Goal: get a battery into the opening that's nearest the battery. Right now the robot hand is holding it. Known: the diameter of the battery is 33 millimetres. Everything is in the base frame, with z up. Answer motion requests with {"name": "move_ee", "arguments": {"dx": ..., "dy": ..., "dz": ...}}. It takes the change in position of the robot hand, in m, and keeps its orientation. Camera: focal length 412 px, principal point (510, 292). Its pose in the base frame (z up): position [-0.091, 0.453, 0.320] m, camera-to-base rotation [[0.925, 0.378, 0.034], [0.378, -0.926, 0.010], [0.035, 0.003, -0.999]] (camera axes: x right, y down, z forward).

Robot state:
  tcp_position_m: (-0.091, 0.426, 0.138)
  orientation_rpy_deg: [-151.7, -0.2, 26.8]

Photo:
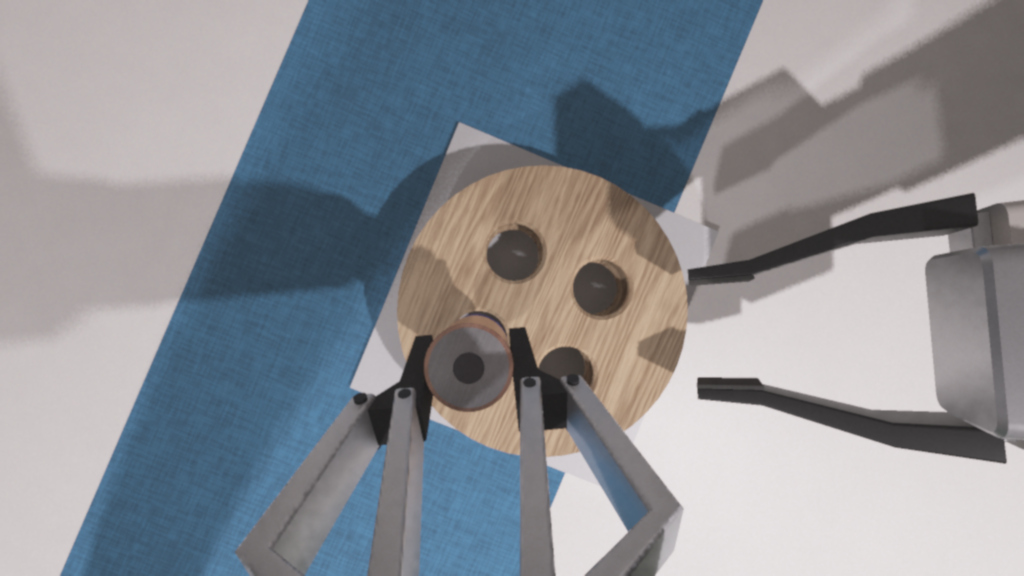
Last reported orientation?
[-151.7, -0.2, 26.8]
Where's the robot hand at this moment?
(-0.091, 0.426, 0.138)
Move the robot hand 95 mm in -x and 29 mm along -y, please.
{"name": "move_ee", "arguments": {"dx": -0.095, "dy": -0.029, "dz": 0.000}}
